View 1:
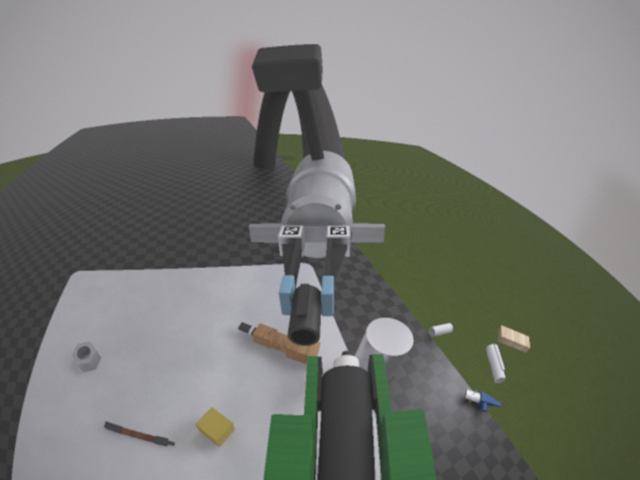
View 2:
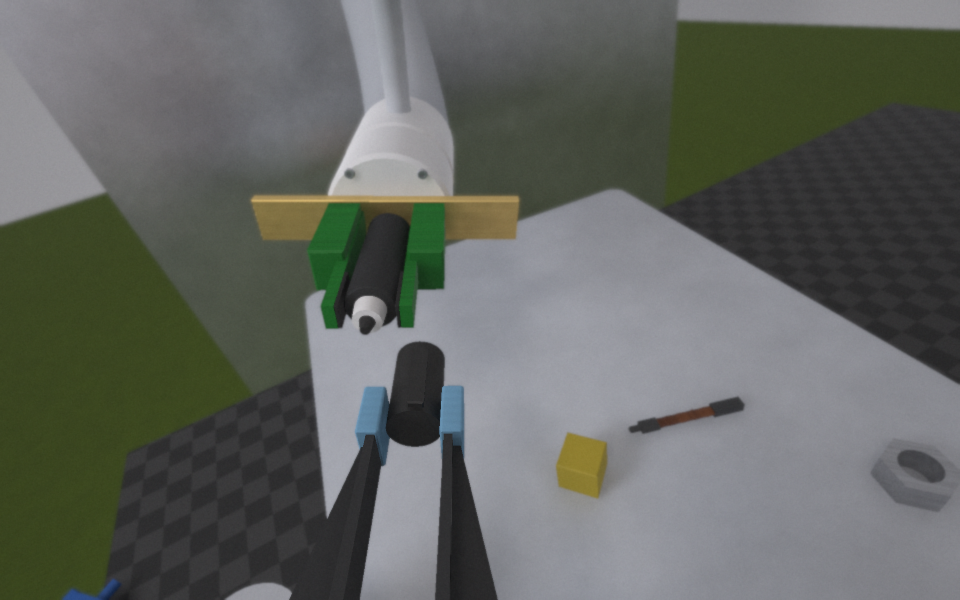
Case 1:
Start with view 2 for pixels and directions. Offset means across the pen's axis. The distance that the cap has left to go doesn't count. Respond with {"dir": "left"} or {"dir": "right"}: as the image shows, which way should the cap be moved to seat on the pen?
{"dir": "left"}

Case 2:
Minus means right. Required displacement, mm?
21 mm

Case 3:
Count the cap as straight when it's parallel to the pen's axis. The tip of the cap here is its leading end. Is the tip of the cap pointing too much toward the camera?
No
